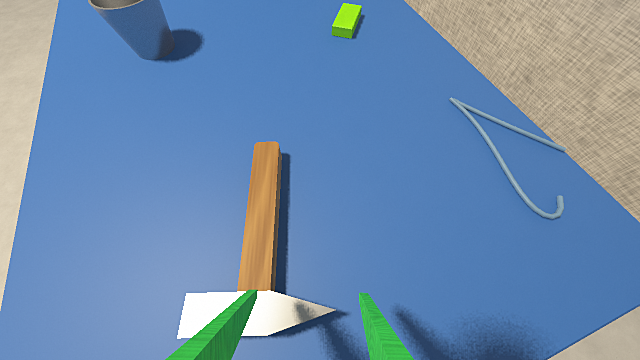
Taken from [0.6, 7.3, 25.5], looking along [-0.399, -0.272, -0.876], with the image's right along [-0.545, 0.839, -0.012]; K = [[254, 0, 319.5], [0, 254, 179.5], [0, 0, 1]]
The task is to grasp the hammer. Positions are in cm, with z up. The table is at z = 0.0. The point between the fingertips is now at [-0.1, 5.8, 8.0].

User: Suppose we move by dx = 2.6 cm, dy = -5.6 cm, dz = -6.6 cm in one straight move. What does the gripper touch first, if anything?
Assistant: The hammer
